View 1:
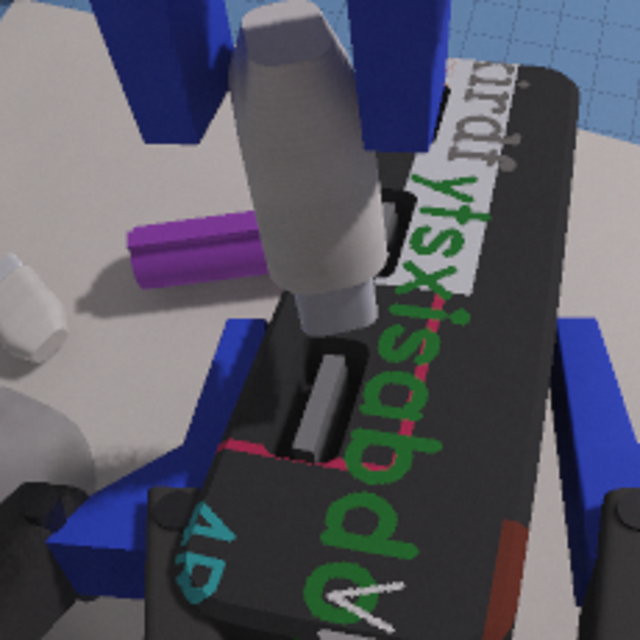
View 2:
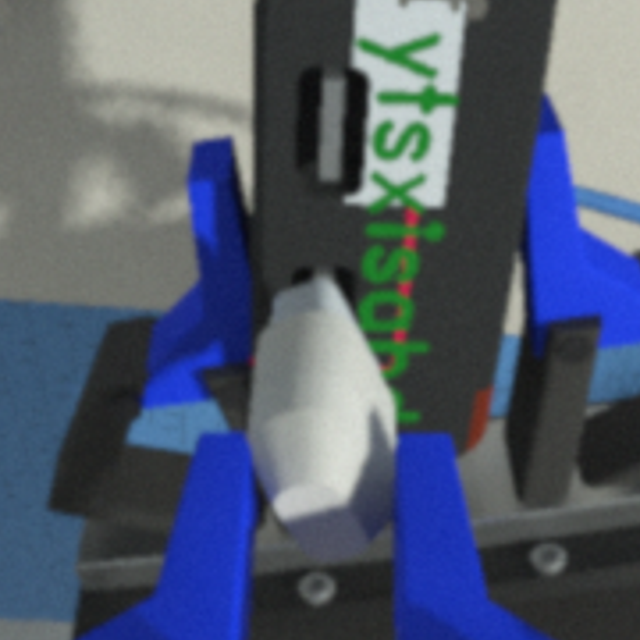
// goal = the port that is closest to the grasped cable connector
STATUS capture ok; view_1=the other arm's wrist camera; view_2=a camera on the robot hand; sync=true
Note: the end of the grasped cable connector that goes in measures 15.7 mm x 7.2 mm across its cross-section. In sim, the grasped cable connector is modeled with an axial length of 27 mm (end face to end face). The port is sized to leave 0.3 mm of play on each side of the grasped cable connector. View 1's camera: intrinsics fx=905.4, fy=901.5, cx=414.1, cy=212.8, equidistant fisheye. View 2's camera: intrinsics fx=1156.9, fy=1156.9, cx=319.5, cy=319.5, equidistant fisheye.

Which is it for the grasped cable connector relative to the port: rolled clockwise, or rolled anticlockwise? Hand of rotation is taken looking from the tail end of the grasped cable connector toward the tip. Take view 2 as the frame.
anticlockwise
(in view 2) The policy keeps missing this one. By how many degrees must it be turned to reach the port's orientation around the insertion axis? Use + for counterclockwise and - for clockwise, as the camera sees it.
-26°
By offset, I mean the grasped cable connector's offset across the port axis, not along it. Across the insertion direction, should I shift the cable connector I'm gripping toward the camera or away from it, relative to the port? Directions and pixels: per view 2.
I should shift it away from the camera.
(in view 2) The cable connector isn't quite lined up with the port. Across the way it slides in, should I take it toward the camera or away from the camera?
away
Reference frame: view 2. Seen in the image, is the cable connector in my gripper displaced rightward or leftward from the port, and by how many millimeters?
Rightward, 0.7 mm
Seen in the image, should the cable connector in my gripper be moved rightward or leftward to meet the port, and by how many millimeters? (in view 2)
Leftward, 0.7 mm
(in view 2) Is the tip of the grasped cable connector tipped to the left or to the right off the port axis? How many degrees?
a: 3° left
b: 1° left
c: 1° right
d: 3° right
d
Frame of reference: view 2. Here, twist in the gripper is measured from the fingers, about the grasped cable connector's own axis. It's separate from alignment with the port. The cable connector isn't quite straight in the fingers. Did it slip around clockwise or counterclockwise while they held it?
It slipped around counterclockwise, 23 degrees.
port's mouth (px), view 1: (318, 396)
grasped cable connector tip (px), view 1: (327, 277)
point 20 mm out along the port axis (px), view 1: (296, 254)
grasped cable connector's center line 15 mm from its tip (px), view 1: (305, 155)
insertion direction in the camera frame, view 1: [0.02, 0.76, 0.65]
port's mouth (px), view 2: (322, 320)
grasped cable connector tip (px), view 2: (328, 337)
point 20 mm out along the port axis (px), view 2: (325, 436)
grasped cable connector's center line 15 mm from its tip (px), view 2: (325, 431)
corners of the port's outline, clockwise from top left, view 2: (291, 265), (358, 266), (350, 371), (288, 370)
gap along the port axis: 10.9 mm
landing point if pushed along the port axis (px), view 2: (326, 278)
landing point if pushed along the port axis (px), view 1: (337, 350)
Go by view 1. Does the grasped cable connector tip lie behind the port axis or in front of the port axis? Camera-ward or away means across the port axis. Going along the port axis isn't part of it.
behind
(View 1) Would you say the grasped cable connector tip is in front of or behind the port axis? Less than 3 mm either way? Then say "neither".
behind
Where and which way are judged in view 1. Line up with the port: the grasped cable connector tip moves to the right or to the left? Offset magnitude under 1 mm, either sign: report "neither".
left
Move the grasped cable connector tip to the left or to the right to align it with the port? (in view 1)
left
